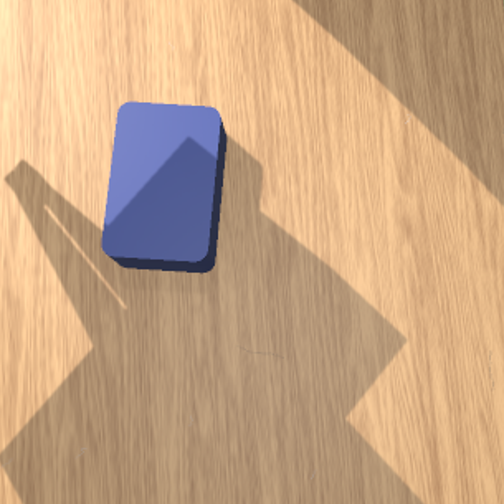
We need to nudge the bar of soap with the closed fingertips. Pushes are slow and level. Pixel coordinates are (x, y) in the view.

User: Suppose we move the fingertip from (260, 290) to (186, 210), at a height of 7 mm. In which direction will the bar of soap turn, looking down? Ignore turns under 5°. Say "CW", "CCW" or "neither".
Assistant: CW
